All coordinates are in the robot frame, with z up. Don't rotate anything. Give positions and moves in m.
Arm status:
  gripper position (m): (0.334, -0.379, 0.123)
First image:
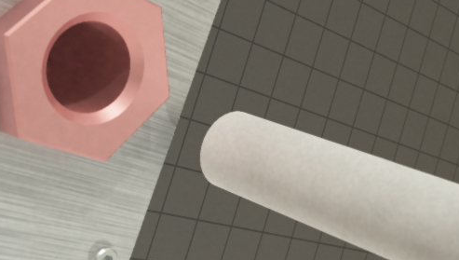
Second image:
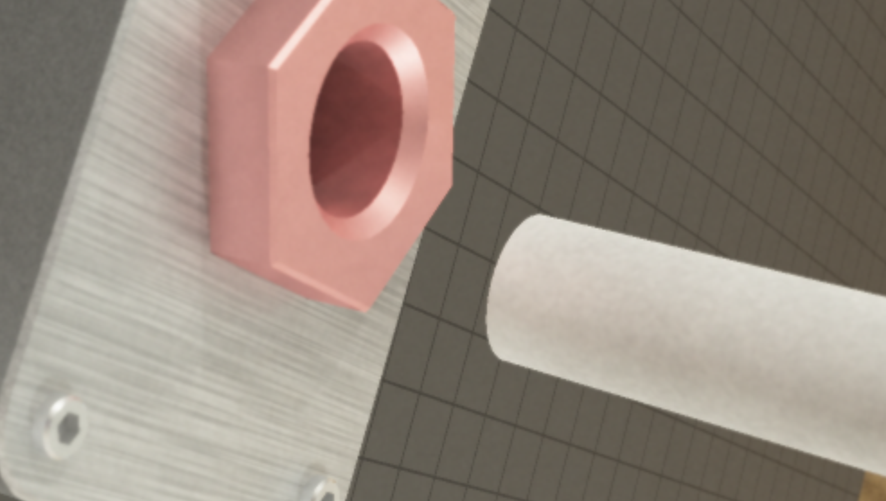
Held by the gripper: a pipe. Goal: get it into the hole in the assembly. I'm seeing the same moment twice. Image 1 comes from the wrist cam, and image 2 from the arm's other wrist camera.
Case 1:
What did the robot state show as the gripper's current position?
(0.334, -0.379, 0.123)
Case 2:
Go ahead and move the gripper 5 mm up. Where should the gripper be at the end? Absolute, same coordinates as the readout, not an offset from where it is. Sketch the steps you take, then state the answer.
Now at (0.334, -0.379, 0.123)
Move by (0.000, 0.000, 0.005)
x: 0.334 + 0.000 = 0.334
y: -0.379 + 0.000 = -0.379
z: 0.123 + 0.005 = 0.128
So: (0.334, -0.379, 0.128)
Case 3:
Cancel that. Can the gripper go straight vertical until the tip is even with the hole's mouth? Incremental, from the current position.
(0.000, 0.000, -0.001)
